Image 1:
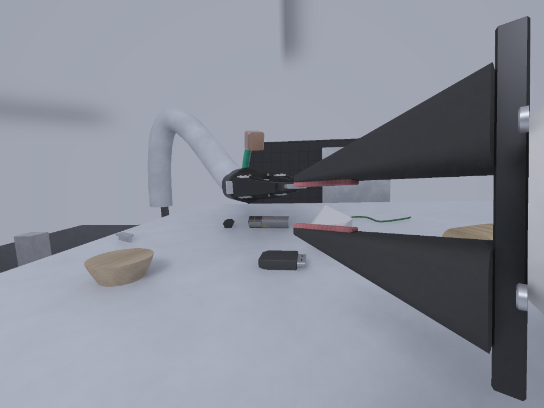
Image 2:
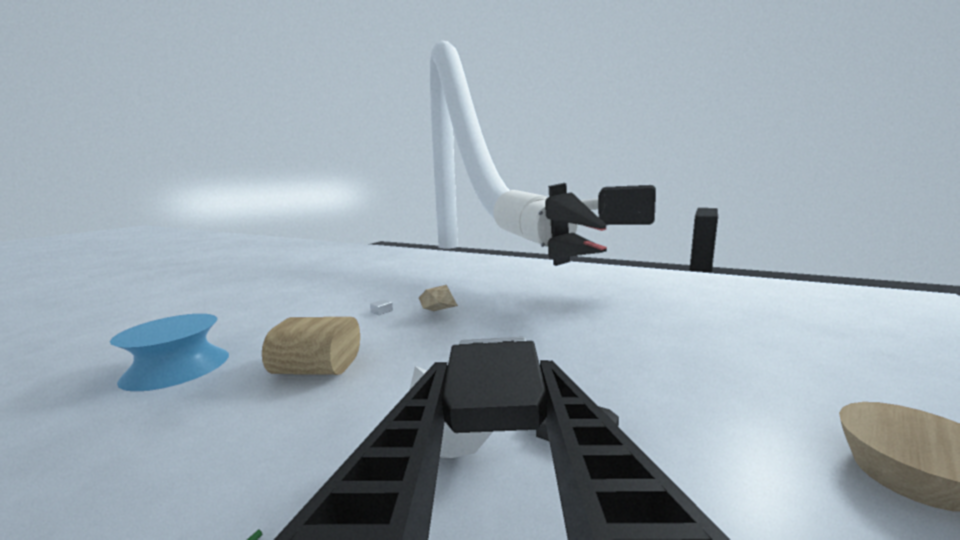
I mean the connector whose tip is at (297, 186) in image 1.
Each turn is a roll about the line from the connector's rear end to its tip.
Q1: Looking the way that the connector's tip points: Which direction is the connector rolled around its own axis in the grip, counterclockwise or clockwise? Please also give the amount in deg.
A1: counterclockwise, 2°
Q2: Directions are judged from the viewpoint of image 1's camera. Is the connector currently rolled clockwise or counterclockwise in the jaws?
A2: clockwise
